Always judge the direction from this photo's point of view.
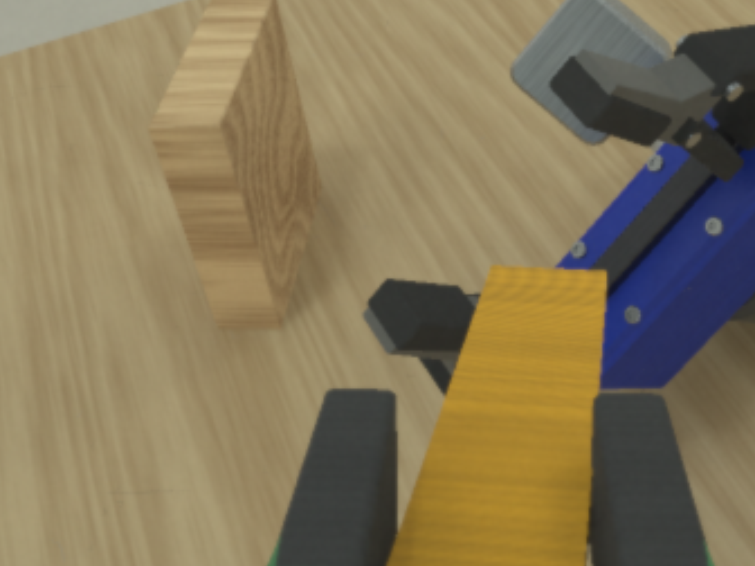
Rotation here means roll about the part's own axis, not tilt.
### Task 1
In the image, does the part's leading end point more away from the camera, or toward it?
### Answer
away
